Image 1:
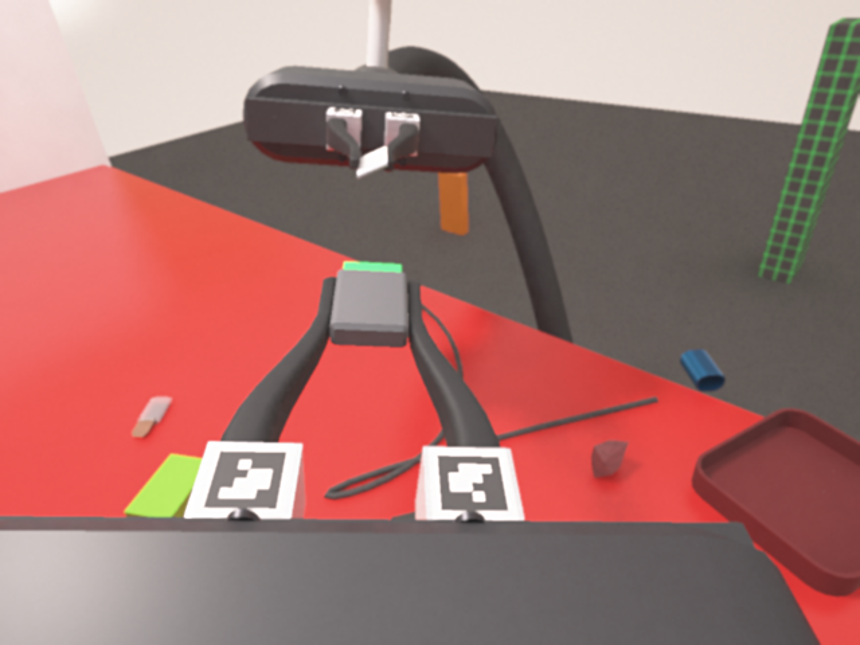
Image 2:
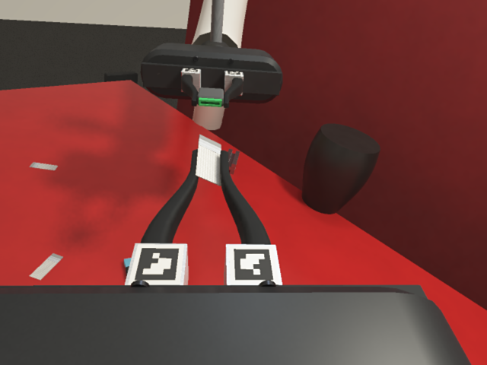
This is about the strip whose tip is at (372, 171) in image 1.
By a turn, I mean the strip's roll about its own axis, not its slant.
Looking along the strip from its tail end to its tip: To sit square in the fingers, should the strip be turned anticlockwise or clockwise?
anticlockwise
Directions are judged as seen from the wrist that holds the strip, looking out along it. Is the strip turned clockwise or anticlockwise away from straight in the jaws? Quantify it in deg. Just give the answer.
27° clockwise
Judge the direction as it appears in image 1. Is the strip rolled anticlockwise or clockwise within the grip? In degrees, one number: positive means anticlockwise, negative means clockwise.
27
